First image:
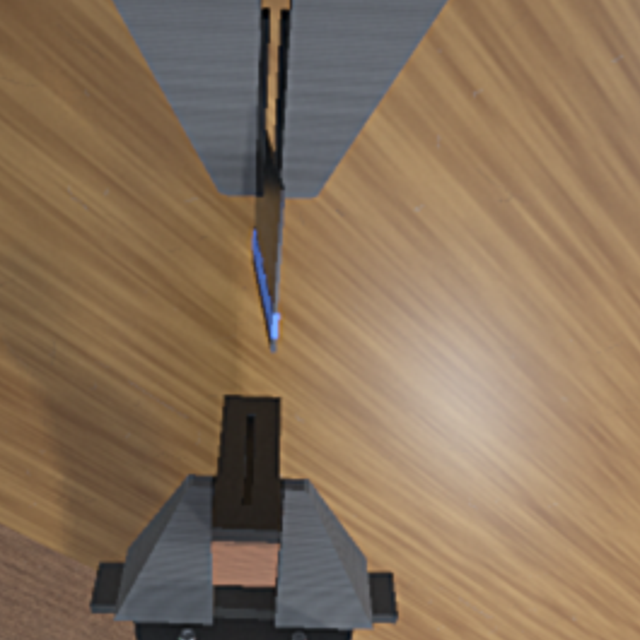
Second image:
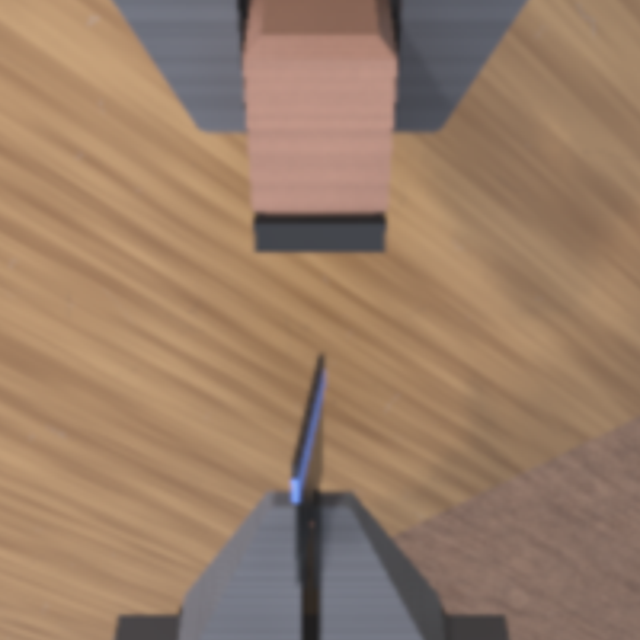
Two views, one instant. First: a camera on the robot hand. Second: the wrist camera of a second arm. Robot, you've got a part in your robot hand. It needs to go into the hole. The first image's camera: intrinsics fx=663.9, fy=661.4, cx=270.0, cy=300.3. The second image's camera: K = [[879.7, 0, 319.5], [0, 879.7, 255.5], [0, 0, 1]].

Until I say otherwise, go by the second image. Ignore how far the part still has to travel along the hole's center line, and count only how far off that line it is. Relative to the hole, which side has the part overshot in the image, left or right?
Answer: Left

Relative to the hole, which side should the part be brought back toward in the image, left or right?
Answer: Right

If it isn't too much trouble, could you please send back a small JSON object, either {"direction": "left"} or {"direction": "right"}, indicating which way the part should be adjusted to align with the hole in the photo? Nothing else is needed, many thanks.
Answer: {"direction": "right"}

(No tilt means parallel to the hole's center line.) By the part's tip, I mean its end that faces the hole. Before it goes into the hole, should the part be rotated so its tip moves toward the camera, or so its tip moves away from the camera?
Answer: It should be rotated so its tip moves toward the camera.
